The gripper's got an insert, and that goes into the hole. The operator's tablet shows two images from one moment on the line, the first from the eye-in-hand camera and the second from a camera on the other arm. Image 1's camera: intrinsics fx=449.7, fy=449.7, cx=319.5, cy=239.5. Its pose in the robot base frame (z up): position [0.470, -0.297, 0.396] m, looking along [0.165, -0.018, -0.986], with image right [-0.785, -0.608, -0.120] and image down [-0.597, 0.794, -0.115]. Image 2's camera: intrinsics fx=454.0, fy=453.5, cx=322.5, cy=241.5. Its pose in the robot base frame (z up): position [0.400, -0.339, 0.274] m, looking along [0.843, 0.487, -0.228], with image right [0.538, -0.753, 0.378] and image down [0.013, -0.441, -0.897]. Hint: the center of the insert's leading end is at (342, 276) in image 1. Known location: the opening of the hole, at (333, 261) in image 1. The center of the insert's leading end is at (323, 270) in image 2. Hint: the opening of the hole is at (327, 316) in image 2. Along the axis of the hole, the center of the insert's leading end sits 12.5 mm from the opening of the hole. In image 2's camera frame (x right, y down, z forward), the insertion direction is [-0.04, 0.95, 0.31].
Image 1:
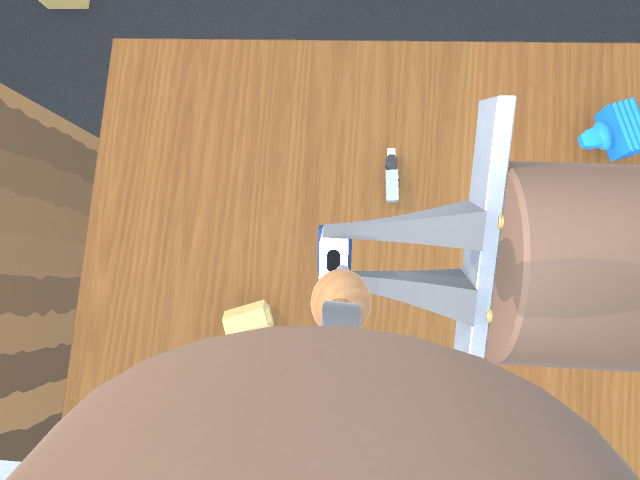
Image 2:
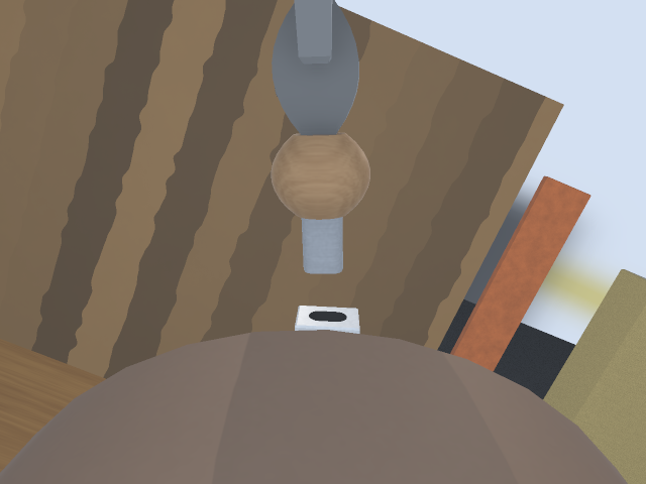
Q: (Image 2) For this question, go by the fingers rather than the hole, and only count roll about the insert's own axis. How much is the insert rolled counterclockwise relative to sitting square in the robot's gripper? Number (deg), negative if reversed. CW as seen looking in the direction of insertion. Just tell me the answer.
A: -2
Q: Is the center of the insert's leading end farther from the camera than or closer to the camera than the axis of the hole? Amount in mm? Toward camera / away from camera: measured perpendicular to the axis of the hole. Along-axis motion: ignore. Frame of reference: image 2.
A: closer, 3 mm
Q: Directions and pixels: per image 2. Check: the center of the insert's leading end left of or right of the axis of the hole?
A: left
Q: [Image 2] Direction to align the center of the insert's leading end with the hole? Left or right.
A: right
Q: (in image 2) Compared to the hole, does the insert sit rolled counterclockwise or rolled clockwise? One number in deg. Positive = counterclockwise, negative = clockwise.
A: -3
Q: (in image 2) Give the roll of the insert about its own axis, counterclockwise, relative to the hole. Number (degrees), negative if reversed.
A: -3
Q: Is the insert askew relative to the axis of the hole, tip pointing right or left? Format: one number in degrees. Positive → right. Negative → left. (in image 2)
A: 4
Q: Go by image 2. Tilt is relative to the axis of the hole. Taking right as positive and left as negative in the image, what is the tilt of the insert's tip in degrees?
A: 4°
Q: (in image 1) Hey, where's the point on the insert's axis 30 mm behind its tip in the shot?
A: (340, 318)
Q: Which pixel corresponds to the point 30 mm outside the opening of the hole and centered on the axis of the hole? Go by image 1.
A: (330, 289)
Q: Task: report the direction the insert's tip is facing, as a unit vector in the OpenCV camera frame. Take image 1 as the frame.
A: [0.07, -0.30, 0.95]
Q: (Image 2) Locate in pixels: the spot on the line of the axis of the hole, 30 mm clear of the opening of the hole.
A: (334, 186)
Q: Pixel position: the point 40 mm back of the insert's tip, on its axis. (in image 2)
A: (317, 68)
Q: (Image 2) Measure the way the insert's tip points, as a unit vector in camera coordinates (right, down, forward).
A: [0.03, 0.95, 0.30]
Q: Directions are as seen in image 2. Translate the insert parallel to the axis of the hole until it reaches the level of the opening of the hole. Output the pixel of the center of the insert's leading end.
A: (321, 322)
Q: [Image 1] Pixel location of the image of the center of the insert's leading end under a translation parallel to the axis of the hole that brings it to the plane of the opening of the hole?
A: (342, 265)
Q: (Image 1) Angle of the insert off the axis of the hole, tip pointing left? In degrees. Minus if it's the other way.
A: 0
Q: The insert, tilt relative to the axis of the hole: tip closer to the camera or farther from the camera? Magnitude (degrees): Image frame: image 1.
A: closer, 4°
